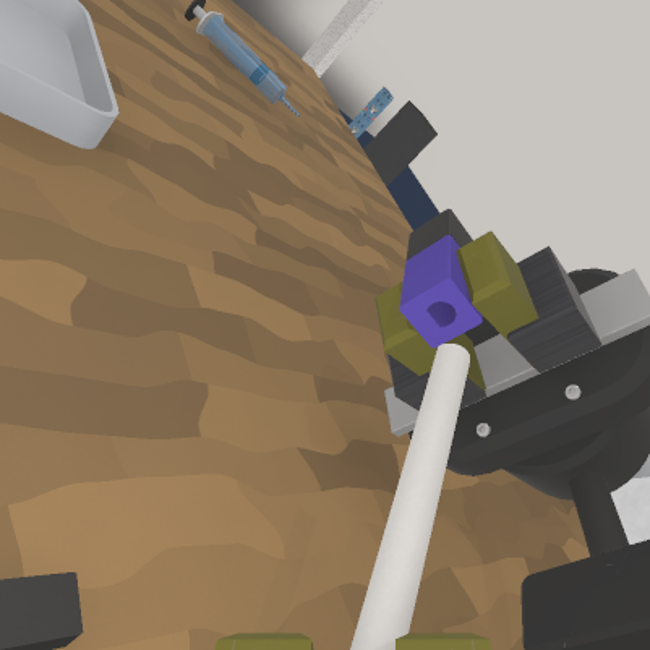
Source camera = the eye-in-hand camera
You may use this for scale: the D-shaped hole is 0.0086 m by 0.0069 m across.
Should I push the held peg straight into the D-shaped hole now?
Not yet. Swing the held peg's tail end 10 degrees to the right and 7 degrees toward the viewer, pivoting on its tip. Turn it 19 degrees anticlockwise, as seen from its tail end. Shift the held peg 2.9 mm to the left and 14.0 mm away from the viewer. Then guide it straight in.
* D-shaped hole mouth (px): (440, 314)
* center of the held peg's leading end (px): (452, 356)
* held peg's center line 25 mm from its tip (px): (427, 449)
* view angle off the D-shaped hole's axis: 33 degrees
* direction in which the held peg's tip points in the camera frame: [0.26, -0.68, 0.68]
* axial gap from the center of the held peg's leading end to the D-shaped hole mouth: 37.8 mm
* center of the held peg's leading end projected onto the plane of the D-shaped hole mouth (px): (451, 271)
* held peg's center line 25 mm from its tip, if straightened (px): (452, 440)
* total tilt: 13 degrees
